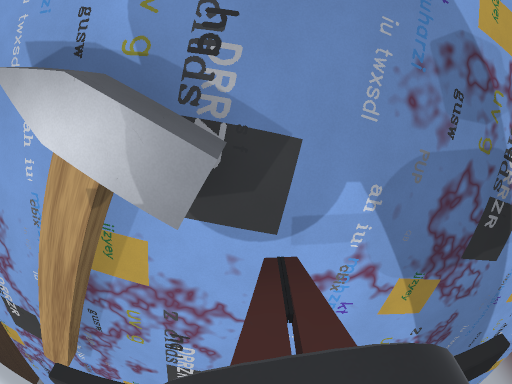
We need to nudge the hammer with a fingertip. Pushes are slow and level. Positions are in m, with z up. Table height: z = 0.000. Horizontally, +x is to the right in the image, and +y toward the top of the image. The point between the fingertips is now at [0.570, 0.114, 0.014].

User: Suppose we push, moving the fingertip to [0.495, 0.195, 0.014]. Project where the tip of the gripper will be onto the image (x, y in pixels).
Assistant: [87, 71]

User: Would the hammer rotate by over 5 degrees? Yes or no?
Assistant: Yes
